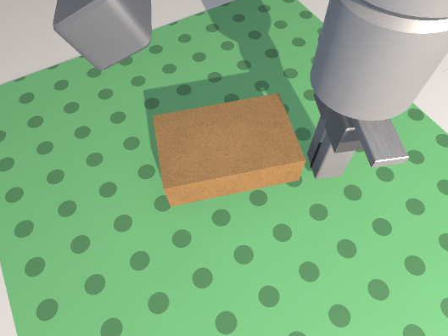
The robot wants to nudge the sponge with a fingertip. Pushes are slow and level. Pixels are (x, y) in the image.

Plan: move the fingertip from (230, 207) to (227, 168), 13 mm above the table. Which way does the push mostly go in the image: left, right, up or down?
up

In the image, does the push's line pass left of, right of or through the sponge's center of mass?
Through it

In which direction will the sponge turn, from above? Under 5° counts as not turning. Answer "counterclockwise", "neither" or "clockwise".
neither
